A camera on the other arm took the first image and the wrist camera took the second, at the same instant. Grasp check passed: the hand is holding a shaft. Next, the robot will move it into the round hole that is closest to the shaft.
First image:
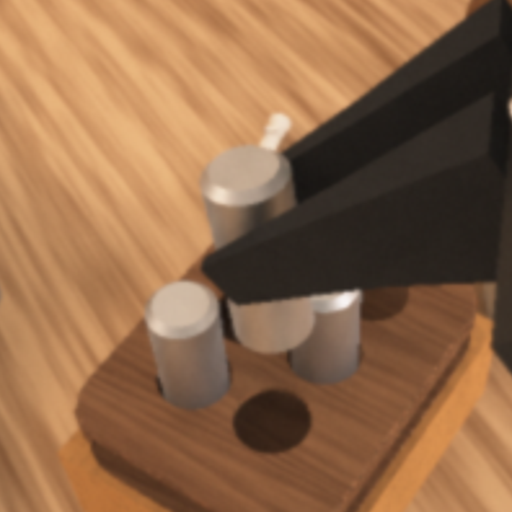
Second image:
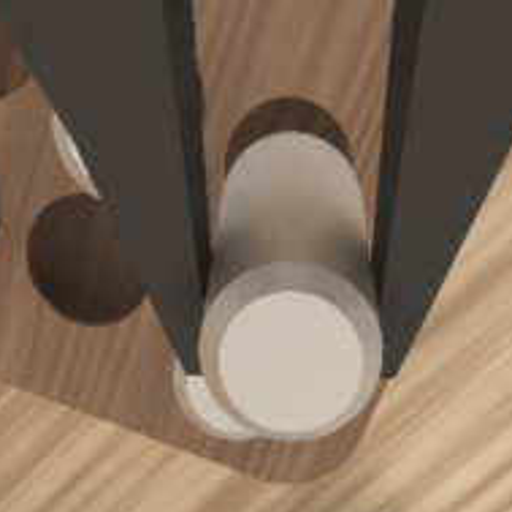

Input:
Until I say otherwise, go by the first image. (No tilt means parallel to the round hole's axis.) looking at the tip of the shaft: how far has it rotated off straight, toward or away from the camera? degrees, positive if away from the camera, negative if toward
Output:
-5°
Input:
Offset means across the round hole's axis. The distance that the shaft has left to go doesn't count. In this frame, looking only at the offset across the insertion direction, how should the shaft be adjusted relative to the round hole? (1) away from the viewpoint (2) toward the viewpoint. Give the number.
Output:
2
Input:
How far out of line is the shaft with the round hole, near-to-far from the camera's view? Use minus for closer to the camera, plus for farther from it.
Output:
+0.7 mm
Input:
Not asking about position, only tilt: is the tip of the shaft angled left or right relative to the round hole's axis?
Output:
Right
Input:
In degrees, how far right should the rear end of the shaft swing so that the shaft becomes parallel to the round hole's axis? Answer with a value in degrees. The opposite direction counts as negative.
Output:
5
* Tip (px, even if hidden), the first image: (275, 328)
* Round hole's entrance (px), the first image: (272, 419)
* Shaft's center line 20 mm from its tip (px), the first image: (260, 252)
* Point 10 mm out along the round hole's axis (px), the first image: (269, 393)
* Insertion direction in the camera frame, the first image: [0.02, 0.54, 0.84]
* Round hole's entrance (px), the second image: (289, 171)
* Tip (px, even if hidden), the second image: (292, 206)
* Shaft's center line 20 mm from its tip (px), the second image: (291, 275)
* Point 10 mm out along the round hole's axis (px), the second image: (293, 187)
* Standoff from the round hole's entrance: 30.2 mm
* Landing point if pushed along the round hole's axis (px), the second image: (279, 155)
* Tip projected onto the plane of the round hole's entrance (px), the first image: (282, 415)
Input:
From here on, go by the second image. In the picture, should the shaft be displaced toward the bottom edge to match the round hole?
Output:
Yes
